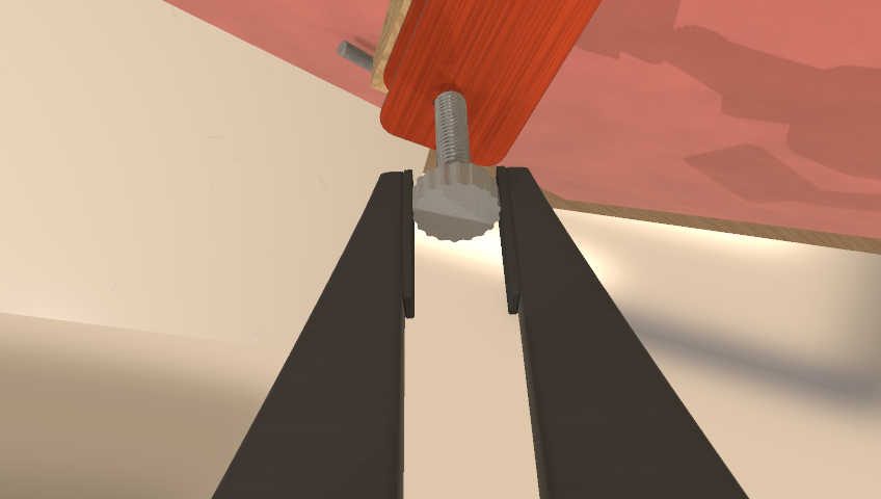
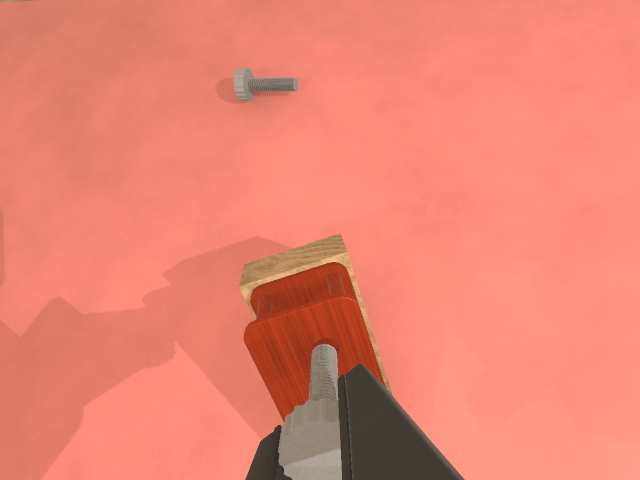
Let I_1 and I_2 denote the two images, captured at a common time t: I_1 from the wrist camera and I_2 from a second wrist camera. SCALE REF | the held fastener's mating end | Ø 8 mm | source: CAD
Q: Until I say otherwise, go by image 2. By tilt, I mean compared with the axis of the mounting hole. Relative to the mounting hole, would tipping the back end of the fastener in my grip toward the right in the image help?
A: Yes
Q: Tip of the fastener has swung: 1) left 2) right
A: 2
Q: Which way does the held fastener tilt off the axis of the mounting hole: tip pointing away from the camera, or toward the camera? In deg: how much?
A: 7 degrees away
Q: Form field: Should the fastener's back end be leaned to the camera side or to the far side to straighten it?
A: The back end should be leaned 7° to the far side.
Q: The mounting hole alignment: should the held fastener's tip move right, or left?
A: Right
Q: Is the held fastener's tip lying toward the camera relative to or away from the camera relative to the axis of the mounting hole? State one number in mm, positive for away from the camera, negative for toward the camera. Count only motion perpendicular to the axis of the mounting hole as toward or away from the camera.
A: 0.1
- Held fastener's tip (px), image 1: [450, 103]
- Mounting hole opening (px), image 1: [447, 97]
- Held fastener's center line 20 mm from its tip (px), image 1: [453, 158]
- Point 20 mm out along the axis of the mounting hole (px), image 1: [449, 142]
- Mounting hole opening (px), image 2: [326, 349]
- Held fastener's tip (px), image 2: [324, 354]
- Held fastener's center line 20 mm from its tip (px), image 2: [324, 400]
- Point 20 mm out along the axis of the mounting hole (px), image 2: [333, 399]
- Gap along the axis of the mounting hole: 2.3 mm
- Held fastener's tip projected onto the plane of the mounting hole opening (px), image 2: [323, 349]
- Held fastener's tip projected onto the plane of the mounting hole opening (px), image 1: [449, 98]
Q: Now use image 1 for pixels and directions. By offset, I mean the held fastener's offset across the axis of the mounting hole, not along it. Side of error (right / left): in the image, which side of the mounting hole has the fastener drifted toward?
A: Right
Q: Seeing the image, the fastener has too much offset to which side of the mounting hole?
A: The right
